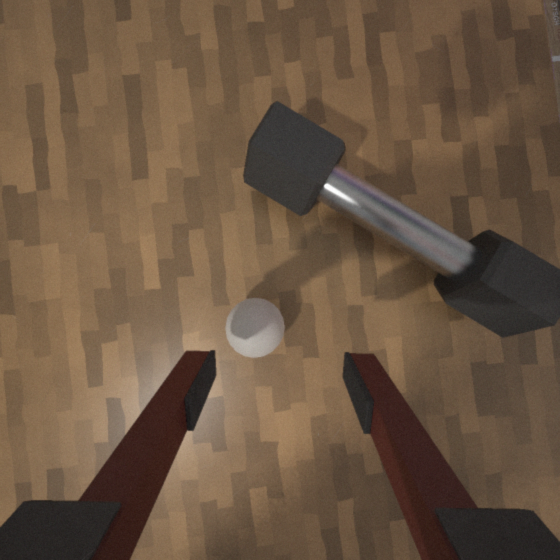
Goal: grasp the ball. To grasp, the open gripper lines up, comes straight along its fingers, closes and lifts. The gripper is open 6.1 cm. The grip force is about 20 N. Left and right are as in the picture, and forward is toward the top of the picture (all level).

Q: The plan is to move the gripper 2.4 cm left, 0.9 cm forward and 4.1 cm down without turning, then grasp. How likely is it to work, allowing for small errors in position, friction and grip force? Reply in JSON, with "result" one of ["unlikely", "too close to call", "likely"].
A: {"result": "likely"}
